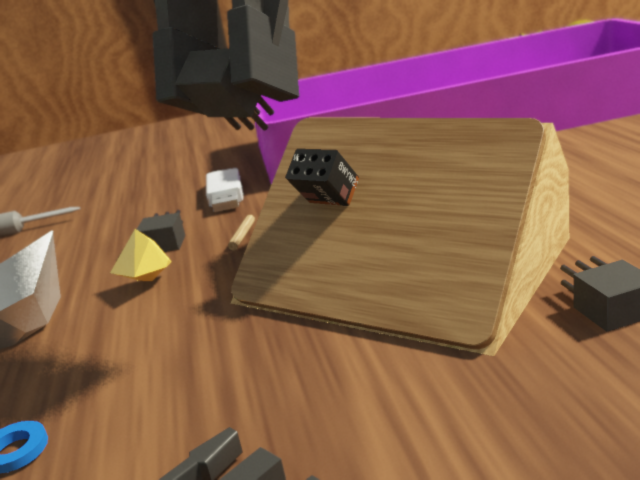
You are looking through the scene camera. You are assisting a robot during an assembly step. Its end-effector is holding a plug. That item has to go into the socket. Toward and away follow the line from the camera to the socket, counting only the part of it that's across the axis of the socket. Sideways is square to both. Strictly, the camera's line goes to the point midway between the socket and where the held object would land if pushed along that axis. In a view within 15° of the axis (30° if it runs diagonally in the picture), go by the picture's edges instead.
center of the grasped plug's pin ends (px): x=254, y=120
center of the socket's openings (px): x=311, y=164
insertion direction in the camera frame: [0.46, 0.44, 0.77]
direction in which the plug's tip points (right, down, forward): [0.46, 0.44, 0.77]
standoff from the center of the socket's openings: 29 mm
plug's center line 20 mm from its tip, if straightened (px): x=214, y=77
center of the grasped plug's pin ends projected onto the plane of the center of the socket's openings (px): x=302, y=171
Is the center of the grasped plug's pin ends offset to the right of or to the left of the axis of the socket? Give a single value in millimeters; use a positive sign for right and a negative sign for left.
-4
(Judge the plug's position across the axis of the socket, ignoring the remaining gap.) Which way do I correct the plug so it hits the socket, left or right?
right
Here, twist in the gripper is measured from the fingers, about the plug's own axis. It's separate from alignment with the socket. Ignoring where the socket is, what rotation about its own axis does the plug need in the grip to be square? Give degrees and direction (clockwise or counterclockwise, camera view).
12° counterclockwise
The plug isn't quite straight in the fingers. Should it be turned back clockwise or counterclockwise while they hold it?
It should be turned back counterclockwise, 12 degrees.
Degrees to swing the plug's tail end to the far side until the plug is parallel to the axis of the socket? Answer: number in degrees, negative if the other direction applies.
0
